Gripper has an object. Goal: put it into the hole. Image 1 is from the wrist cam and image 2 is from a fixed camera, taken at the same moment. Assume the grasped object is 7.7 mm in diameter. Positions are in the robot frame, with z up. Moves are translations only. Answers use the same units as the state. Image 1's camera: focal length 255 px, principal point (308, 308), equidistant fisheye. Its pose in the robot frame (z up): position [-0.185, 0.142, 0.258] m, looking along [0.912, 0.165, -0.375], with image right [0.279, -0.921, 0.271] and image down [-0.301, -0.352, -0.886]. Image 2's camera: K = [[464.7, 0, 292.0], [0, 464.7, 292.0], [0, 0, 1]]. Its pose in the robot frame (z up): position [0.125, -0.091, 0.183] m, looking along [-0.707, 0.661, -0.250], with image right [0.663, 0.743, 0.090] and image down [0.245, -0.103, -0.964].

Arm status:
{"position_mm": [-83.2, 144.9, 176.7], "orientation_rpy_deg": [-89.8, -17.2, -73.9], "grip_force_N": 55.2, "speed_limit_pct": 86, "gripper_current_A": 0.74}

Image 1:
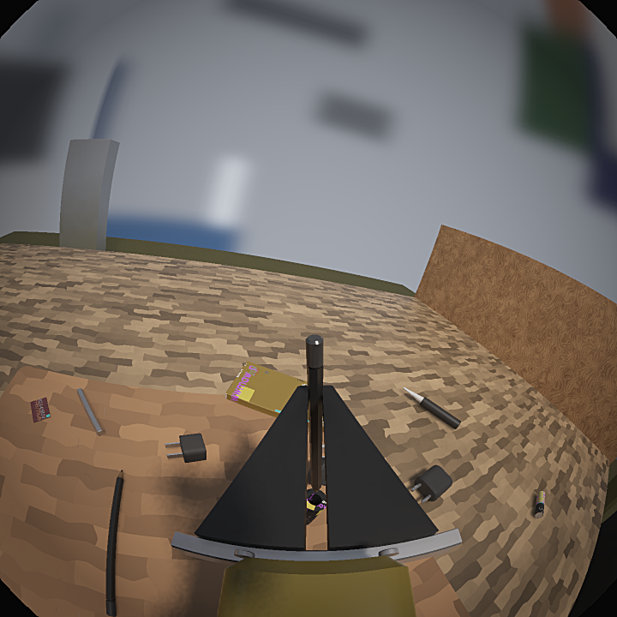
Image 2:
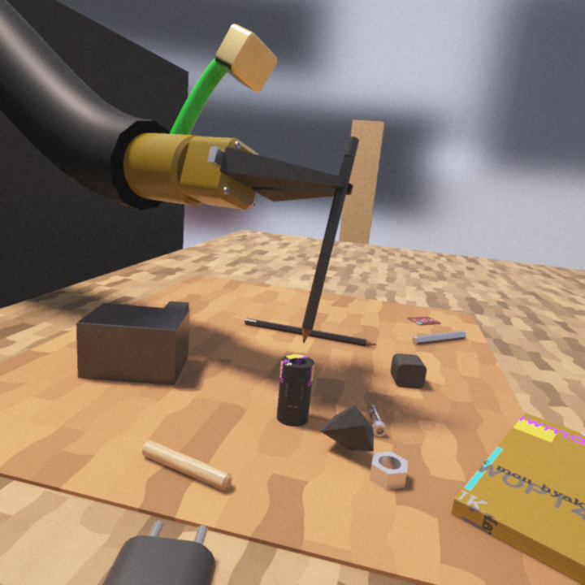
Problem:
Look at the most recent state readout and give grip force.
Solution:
55.2 N
